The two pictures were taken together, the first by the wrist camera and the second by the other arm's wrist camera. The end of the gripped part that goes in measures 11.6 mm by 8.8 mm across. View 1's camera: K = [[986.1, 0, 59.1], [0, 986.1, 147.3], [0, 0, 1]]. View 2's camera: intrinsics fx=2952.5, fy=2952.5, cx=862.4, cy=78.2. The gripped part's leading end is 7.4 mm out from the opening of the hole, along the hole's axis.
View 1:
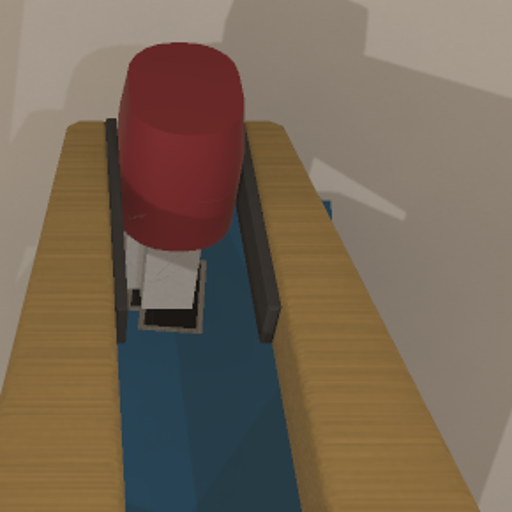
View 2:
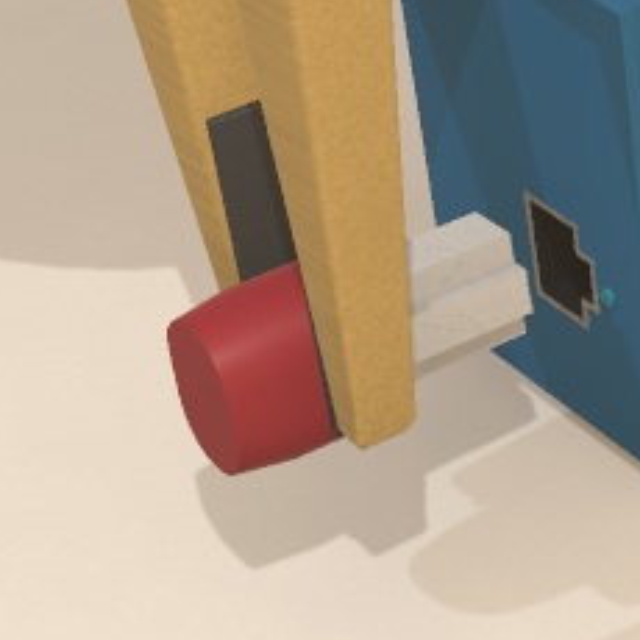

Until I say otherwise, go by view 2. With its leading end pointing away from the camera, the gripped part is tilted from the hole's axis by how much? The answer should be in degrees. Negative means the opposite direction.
-1.8
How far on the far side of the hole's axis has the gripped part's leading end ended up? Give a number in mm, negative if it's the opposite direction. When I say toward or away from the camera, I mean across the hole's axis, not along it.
-3.0
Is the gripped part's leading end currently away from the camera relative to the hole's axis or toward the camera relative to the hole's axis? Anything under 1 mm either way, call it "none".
toward
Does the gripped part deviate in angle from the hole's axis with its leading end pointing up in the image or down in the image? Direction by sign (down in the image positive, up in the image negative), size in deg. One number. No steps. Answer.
6.1
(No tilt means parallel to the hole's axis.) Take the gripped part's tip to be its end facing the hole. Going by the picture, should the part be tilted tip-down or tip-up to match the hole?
tip-up
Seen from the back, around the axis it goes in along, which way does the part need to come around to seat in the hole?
Clockwise
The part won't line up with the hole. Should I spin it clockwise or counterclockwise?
Spin it 9.2° clockwise.
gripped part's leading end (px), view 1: [163, 275]
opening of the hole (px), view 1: [173, 293]
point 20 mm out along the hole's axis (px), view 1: [171, 190]
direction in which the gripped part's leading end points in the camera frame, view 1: [0.00, 0.72, 0.70]
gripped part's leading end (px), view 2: [502, 271]
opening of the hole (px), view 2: [556, 260]
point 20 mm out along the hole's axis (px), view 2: [400, 349]
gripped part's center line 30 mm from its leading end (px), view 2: [236, 384]
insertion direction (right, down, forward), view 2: [0.73, -0.41, 0.54]
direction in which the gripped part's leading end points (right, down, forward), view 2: [0.79, -0.33, 0.52]
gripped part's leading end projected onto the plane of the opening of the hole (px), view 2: [559, 239]
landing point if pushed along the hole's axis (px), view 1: [164, 311]
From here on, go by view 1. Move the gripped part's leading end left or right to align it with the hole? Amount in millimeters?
right, 1.3 mm
